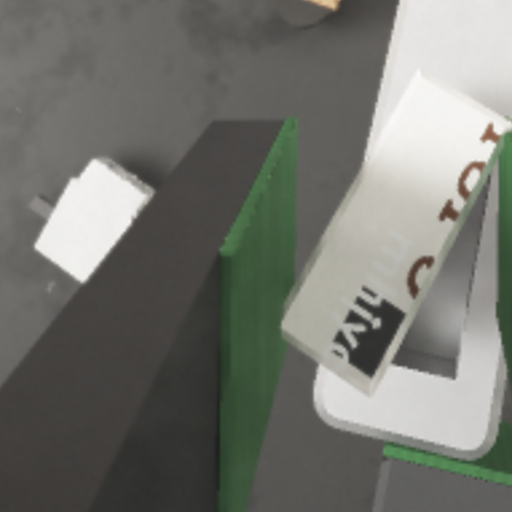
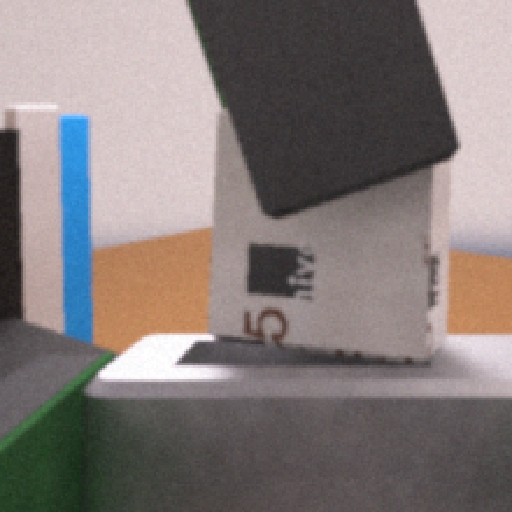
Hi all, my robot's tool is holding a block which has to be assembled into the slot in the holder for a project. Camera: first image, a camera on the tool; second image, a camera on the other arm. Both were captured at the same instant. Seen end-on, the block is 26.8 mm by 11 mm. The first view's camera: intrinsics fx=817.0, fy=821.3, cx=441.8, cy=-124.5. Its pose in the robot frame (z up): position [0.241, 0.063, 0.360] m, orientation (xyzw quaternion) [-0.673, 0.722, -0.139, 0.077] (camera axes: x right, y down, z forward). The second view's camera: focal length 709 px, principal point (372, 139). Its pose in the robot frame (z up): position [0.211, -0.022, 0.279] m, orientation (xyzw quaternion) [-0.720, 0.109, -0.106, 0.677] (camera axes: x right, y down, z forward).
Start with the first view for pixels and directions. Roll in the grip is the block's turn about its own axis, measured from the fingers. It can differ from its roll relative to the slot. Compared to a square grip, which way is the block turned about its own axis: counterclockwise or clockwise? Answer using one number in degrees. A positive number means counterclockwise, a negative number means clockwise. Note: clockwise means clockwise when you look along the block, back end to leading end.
-30.1
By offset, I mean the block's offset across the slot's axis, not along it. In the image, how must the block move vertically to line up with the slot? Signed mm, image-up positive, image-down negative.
-3.1 mm
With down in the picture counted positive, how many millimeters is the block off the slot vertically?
-3.1 mm
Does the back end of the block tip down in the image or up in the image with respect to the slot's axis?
Up
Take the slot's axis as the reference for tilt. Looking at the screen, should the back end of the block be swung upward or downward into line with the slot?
downward
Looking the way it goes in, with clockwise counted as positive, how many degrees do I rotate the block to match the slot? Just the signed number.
-18.5
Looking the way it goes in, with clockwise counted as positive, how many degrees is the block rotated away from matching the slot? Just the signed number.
+18.5
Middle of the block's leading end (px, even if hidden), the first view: (412, 214)
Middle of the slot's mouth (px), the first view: (428, 240)
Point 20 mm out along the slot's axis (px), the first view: (420, 258)
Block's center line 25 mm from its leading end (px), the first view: (398, 221)
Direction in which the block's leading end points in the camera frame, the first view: [0.02, 0.35, 0.93]
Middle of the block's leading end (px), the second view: (328, 342)
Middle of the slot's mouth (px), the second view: (305, 352)
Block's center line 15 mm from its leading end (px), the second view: (333, 218)
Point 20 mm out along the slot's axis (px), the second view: (307, 181)
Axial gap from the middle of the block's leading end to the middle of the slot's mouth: 0.6 mm
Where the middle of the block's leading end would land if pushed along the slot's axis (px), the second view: (328, 346)
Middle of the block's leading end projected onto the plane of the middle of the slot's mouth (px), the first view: (412, 213)
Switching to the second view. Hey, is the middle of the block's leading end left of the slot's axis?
No
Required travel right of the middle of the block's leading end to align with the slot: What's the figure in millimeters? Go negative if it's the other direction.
-2.7
